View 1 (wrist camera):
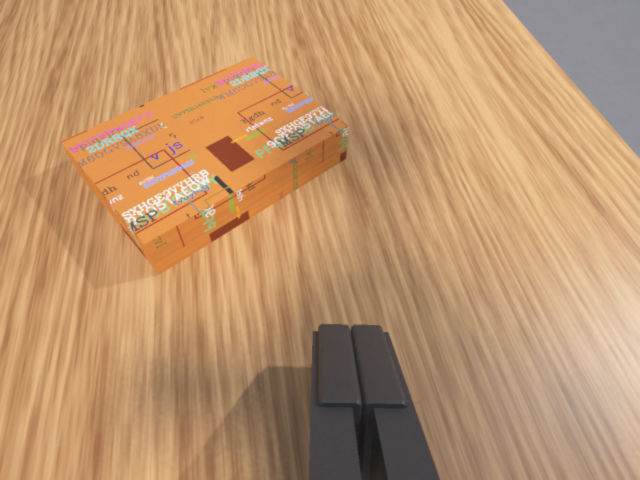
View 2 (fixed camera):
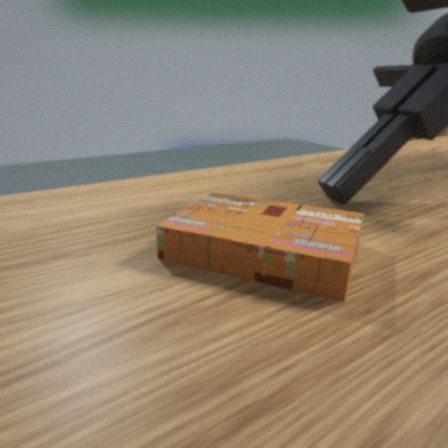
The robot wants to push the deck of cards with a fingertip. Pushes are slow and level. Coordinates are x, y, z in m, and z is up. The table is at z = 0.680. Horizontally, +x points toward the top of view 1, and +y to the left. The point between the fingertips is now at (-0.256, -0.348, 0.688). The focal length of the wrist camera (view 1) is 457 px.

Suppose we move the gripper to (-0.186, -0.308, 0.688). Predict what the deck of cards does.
It slides along with almost no turn.

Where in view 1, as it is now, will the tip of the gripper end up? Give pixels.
(233, 175)

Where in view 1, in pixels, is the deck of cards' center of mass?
(212, 150)

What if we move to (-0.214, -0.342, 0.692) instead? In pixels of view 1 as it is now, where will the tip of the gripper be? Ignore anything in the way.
(328, 227)

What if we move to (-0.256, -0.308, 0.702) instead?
(196, 332)
